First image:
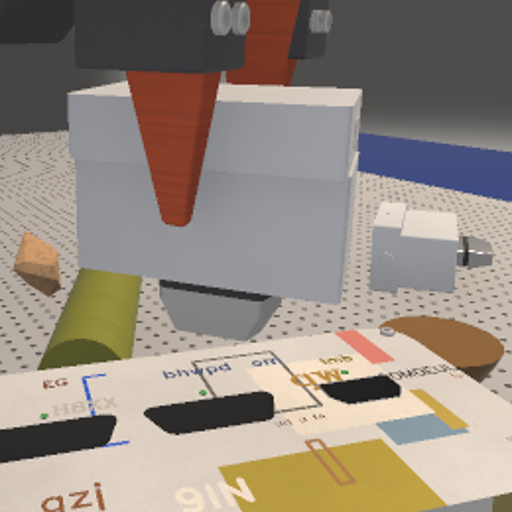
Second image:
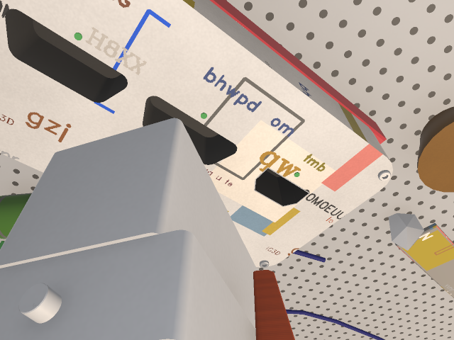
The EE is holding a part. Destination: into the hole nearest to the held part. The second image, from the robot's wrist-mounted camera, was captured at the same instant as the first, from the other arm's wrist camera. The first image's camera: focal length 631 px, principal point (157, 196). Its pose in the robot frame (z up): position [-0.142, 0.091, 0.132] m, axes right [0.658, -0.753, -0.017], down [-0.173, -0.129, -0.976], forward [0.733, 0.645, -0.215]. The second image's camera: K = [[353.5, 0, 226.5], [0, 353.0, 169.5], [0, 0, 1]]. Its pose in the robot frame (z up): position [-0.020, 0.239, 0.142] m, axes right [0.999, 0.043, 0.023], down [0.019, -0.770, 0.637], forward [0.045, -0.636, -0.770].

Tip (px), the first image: (213, 329)
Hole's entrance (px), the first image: (214, 412)
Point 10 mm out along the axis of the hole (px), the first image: (215, 375)
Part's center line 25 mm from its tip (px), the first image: (216, 229)
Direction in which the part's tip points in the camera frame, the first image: [-0.01, 0.97, 0.26]
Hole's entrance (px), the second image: (187, 135)
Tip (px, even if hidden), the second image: (181, 178)
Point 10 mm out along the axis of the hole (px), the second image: (185, 154)
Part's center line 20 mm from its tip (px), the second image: (173, 237)
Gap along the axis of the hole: 22 mm
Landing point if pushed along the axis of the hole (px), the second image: (186, 134)
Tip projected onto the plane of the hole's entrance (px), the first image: (213, 412)
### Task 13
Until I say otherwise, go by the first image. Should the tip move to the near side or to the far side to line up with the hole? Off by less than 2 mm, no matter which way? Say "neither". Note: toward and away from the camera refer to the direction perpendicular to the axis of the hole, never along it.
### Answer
neither
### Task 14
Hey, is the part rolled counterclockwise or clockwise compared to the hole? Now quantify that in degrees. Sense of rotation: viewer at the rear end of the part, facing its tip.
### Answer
34° clockwise
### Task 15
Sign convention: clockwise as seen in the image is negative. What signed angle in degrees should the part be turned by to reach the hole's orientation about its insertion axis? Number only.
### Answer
34
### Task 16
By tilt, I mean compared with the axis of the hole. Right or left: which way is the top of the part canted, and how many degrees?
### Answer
Right, 2 degrees
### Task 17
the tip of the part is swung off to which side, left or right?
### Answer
left
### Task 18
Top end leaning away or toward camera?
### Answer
toward
